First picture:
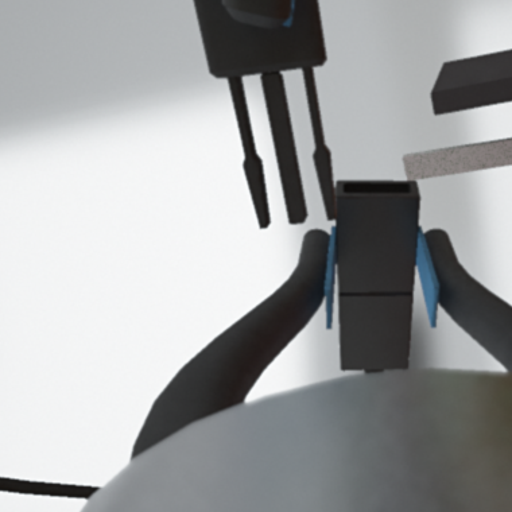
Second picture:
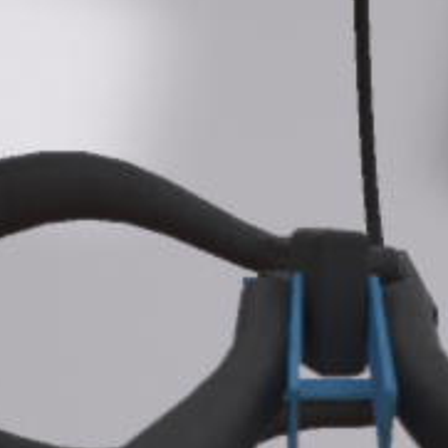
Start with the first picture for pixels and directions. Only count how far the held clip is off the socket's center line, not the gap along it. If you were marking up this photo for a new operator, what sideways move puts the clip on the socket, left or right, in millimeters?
Right, 17.3 mm

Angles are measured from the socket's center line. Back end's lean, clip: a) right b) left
b

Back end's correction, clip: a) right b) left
a

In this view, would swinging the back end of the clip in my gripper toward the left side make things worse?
Yes

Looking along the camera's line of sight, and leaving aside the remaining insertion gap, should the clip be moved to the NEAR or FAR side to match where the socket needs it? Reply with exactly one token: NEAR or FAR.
FAR

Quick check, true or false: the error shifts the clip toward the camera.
True

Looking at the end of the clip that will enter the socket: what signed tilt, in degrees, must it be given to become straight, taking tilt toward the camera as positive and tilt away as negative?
-16°

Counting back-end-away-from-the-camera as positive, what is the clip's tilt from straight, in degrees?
16 degrees

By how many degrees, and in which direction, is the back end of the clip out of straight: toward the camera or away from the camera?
16°, away from the camera
